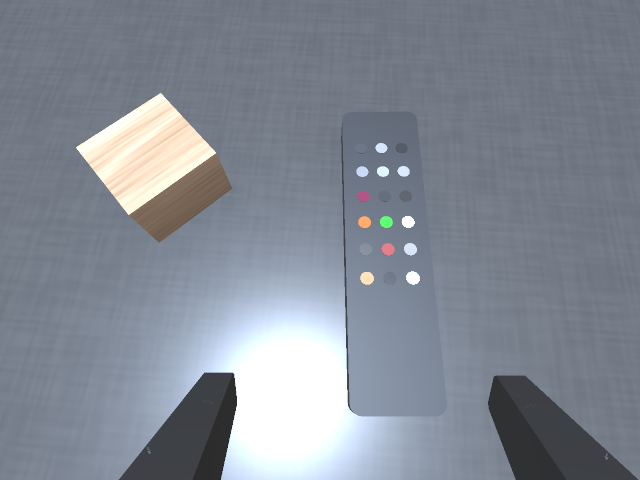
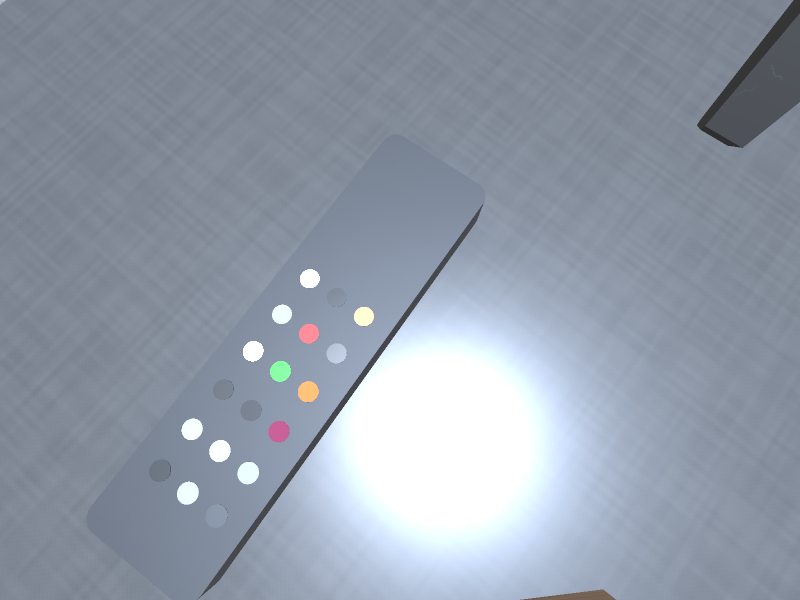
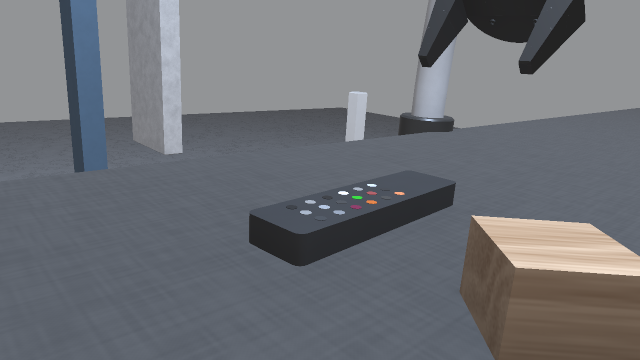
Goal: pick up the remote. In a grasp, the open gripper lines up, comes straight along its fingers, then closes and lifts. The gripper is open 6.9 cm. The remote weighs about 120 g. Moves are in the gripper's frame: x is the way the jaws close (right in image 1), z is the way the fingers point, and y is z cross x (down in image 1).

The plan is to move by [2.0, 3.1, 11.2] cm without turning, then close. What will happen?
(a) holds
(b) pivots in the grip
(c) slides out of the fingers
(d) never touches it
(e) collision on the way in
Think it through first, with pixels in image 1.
Open fingertips: [318, 280] and [443, 281]
Their height above the table: 0.6 cm
Way in: clear.
The fingers overlap it by 2.3 cm from their tips.
Width at the pads: 4.5 cm
Once gripped, the pads press on it head-on.
Weight: about 120 g
Center of mass: [385, 248]
The pads can hold that.
Answer: a

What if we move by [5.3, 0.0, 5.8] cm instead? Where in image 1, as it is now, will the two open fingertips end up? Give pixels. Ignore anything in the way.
[397, 281] and [570, 282]

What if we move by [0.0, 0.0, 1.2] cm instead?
[243, 358] and [476, 360]

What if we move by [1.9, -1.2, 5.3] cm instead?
[311, 259] and [494, 260]

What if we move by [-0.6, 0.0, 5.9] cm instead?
[251, 279] and [422, 280]

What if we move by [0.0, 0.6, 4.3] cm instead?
[260, 314] and [445, 315]
